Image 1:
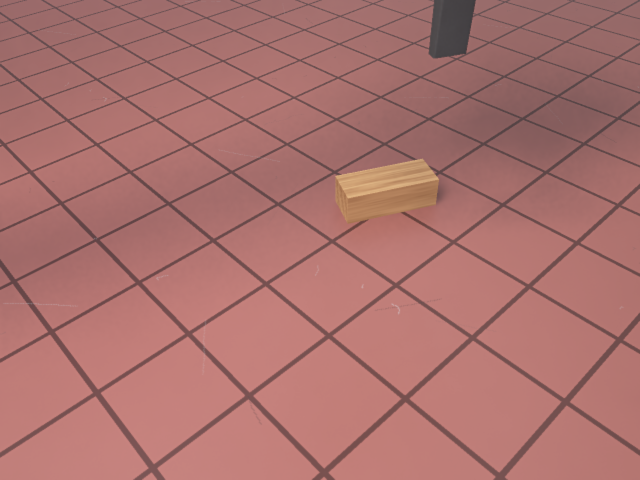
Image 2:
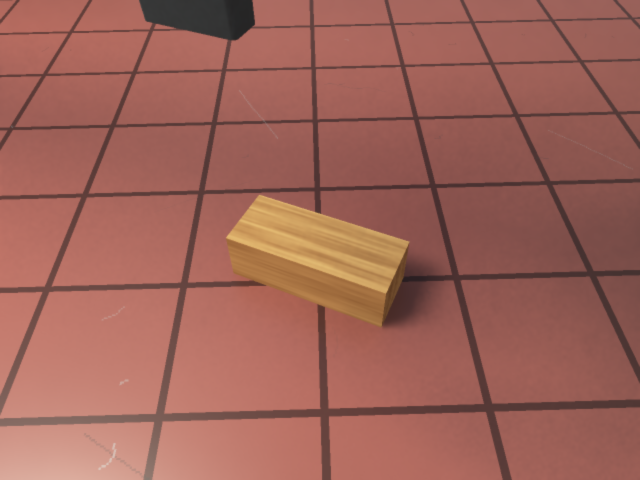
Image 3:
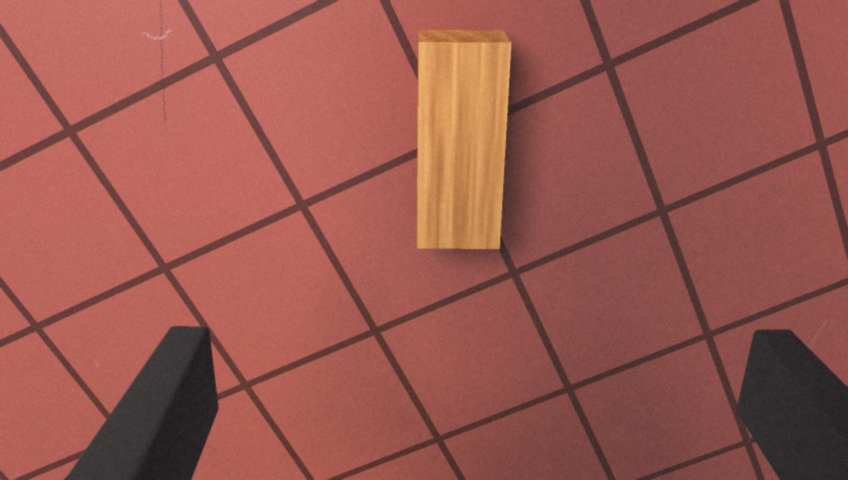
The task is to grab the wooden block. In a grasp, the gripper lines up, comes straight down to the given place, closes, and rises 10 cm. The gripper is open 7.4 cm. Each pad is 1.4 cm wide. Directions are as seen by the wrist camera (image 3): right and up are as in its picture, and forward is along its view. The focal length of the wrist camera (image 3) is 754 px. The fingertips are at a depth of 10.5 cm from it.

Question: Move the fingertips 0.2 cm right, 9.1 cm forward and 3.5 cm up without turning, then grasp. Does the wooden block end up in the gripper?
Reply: Yes

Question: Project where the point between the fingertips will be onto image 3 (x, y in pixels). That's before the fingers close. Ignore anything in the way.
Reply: (461, 176)
